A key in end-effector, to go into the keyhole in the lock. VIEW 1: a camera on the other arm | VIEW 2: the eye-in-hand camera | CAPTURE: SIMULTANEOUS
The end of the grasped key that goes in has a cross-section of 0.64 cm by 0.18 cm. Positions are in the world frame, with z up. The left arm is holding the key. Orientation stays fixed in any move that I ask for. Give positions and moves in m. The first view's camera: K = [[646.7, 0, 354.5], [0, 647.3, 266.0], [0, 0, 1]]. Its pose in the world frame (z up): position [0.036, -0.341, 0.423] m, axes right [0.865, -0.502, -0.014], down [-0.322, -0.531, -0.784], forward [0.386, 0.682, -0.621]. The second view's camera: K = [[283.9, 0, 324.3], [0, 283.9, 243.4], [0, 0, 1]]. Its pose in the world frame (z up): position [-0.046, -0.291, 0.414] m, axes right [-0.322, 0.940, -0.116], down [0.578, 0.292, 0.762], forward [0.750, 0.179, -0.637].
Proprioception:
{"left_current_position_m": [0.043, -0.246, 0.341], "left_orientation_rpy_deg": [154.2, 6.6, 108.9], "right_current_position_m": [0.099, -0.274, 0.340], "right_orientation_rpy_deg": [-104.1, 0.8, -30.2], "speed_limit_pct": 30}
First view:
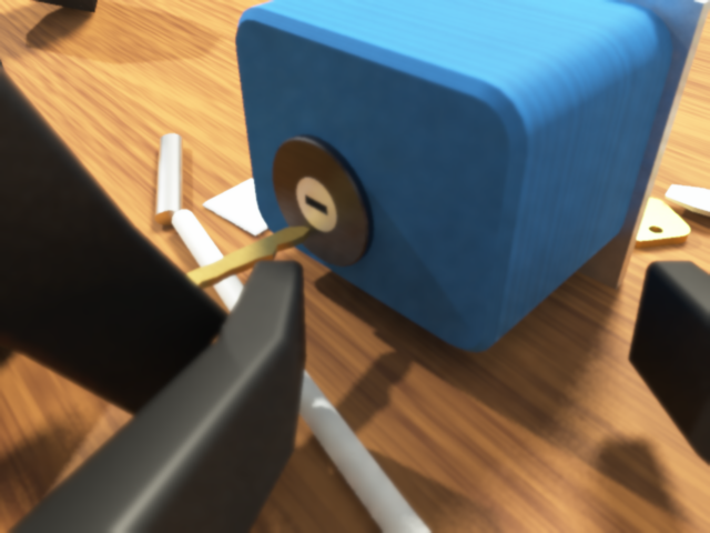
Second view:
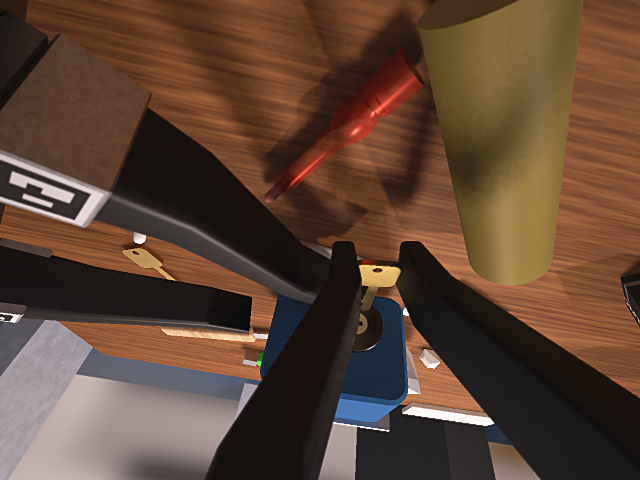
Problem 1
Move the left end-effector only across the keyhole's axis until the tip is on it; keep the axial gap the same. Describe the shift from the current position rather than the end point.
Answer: [0.001, -0.003, 0.009]
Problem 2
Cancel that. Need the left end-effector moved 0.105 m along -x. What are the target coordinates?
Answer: [-0.062, -0.246, 0.341]
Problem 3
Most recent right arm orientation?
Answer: [-104.1, 0.8, -30.2]
